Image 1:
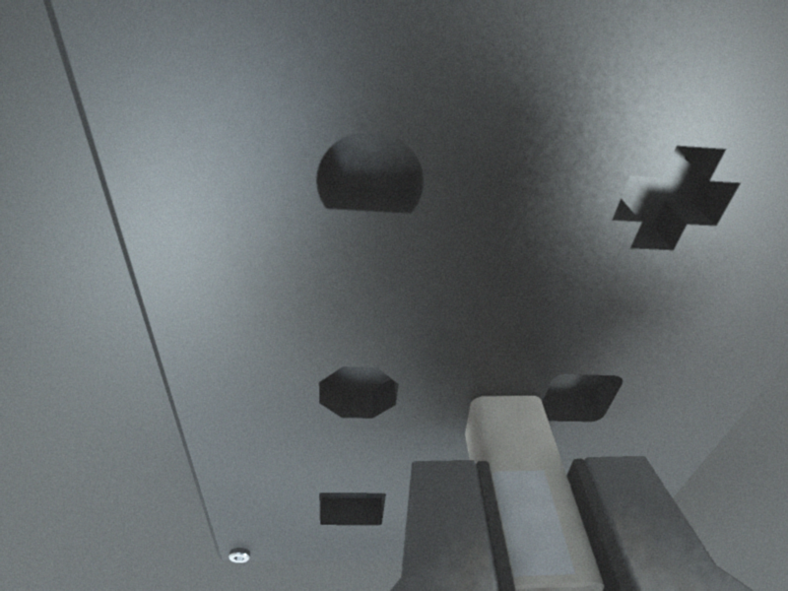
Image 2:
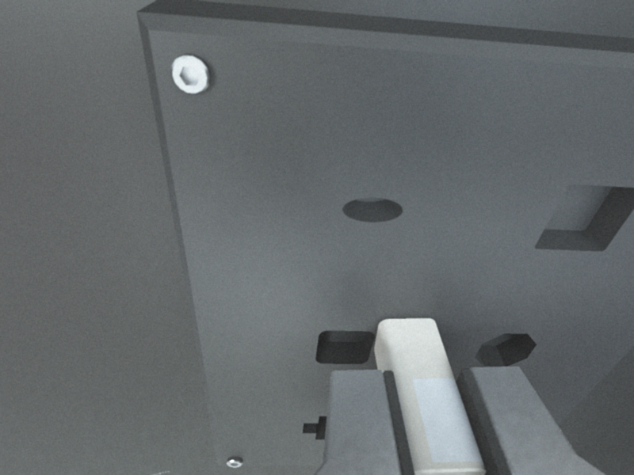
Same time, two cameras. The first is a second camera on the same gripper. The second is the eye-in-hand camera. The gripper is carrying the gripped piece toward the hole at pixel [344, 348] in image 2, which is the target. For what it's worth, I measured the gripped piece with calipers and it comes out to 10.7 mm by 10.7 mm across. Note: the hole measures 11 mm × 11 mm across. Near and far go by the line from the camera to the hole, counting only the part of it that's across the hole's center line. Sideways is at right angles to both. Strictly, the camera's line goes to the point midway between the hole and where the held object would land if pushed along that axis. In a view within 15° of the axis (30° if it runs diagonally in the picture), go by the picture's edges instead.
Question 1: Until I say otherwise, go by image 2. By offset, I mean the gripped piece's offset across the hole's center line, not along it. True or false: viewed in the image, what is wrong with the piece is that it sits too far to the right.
True

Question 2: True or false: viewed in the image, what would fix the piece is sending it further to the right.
False

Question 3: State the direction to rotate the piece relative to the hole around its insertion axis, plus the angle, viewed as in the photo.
clockwise, 4°

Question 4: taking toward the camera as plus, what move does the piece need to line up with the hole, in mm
-1 mm

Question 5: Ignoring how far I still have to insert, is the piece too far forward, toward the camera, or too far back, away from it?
It's too far forward.
